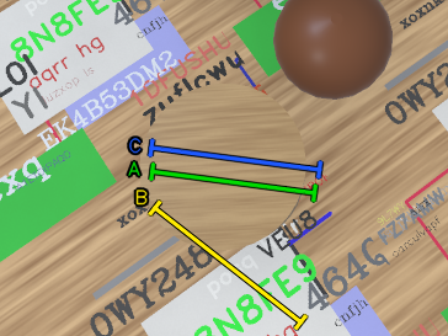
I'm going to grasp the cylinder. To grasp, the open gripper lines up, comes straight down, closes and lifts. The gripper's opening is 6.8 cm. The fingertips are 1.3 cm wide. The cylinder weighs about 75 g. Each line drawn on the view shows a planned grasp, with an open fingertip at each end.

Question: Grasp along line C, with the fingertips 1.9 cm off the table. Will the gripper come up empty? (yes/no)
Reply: no
